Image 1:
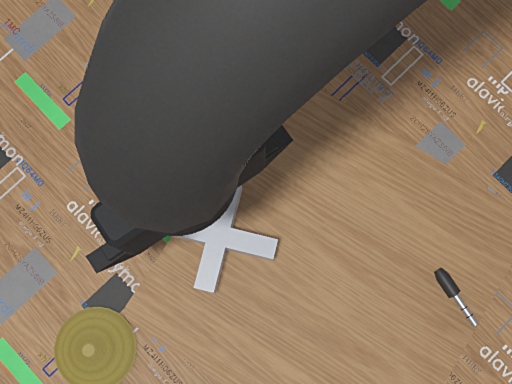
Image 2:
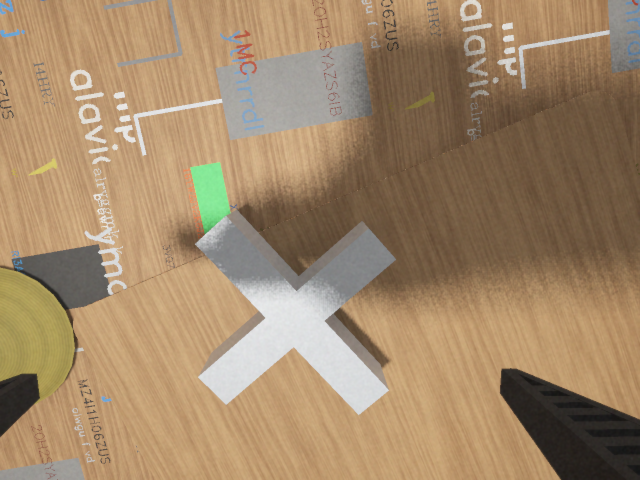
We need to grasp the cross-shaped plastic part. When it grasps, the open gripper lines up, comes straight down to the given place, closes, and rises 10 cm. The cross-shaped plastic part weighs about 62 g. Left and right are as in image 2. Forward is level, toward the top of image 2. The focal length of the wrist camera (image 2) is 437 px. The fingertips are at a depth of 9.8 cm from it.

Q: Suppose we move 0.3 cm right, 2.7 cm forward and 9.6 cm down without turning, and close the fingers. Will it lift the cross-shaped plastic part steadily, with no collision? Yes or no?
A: No

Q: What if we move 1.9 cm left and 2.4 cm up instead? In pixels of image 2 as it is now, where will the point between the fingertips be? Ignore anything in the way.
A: [146, 452]

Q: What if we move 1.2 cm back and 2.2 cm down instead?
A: [279, 384]

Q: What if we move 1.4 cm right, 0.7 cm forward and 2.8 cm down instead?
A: [328, 313]

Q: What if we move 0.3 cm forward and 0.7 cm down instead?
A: [273, 358]
